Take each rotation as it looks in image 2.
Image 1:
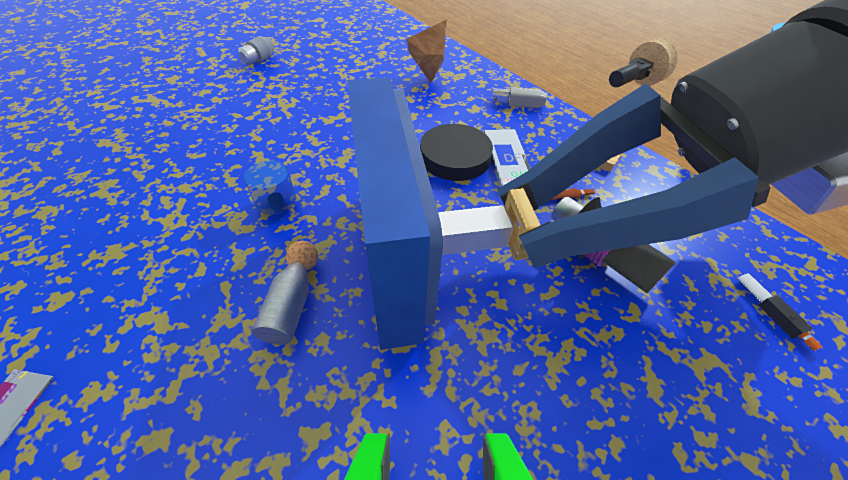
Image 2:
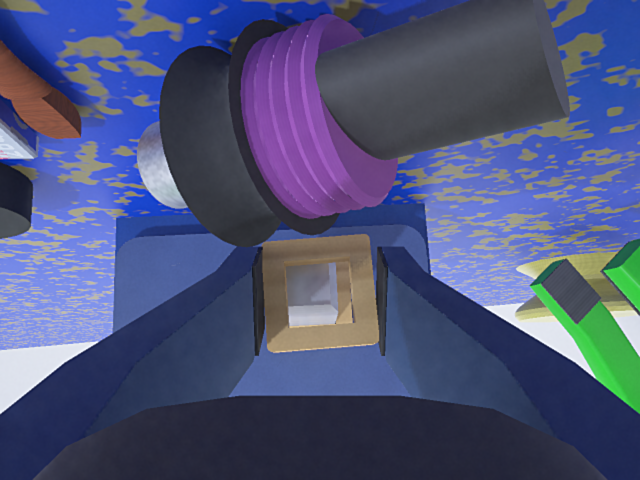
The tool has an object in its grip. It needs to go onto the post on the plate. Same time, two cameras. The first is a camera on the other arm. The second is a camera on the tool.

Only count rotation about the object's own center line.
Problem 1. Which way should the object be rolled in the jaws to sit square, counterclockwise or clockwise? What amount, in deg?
clockwise, 5°
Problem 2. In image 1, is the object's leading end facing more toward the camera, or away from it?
toward
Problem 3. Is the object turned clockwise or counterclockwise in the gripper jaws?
counterclockwise
